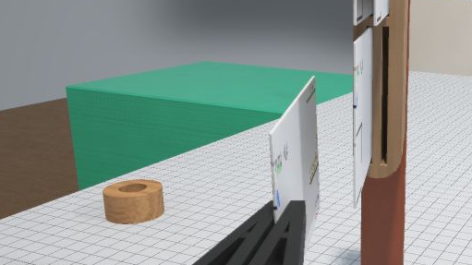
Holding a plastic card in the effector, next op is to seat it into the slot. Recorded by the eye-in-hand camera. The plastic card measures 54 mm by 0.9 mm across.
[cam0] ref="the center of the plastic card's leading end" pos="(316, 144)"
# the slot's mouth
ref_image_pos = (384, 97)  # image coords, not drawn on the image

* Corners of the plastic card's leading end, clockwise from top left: (312, 79), (315, 79), (320, 204), (318, 204)
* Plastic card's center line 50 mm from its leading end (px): (297, 187)
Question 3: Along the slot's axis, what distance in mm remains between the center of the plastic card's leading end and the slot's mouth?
Hard to tell from nearly end-on: probably 0 to 22 mm. A look from the side would settle it.
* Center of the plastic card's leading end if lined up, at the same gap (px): (383, 101)
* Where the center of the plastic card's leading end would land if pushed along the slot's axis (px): (319, 139)
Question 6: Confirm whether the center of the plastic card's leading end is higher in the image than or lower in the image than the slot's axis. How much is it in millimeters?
Lower, 17.2 mm
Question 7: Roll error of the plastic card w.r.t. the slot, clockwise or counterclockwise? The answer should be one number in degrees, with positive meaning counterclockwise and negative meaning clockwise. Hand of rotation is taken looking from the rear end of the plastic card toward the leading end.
1
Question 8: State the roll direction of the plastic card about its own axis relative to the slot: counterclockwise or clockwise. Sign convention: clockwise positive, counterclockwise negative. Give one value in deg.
-1
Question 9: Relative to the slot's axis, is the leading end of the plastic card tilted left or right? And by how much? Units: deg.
Left, 3°
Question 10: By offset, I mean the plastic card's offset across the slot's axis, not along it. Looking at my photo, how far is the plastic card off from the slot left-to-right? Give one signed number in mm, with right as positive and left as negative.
-26.6 mm
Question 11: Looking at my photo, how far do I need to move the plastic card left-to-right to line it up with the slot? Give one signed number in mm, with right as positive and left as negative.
+26.6 mm
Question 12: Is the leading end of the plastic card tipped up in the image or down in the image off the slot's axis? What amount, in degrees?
0°
